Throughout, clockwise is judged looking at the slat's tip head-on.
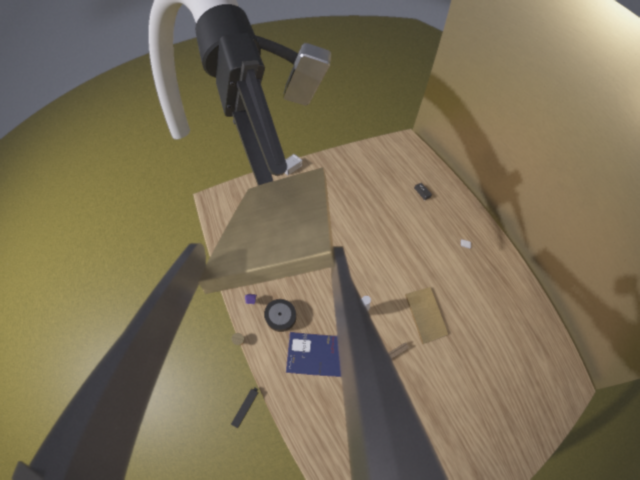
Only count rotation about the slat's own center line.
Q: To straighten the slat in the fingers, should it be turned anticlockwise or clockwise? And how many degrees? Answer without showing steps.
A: 18° anticlockwise
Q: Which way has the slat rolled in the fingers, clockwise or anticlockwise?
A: Clockwise
